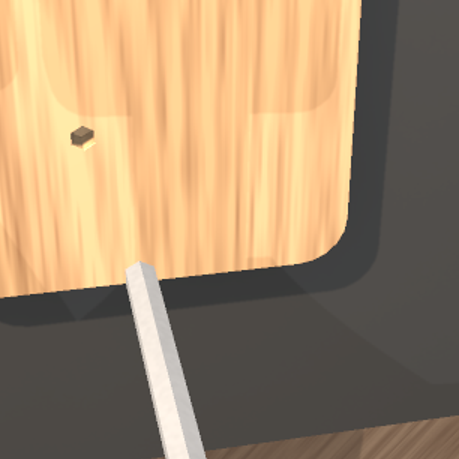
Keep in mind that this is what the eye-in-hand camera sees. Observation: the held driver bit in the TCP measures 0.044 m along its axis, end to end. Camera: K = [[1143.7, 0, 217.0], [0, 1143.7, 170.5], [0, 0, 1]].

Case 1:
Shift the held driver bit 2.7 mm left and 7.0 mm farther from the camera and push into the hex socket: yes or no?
Yes. It's already straight, so go ahead.

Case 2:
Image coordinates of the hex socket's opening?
[83, 138]

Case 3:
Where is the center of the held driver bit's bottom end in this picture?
[139, 273]

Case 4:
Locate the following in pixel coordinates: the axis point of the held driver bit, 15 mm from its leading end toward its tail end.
[163, 368]

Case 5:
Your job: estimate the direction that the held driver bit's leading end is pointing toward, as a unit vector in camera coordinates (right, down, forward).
[-0.19, -0.47, 0.86]

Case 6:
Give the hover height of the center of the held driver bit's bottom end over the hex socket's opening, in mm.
44.2

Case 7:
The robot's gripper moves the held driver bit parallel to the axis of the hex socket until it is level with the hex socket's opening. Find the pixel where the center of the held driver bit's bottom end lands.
[92, 87]
